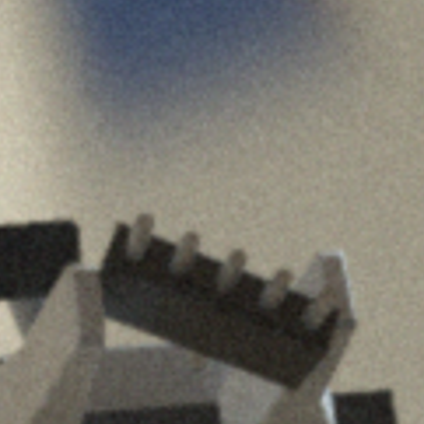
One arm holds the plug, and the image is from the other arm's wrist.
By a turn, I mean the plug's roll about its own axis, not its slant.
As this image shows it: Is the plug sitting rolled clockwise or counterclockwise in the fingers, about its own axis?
Clockwise
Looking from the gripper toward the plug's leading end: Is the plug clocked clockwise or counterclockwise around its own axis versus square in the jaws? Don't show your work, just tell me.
Counterclockwise
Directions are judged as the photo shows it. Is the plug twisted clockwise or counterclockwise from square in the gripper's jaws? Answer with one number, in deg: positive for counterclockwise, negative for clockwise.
-26
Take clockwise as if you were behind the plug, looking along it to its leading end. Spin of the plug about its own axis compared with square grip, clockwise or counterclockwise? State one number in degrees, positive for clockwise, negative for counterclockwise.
-26
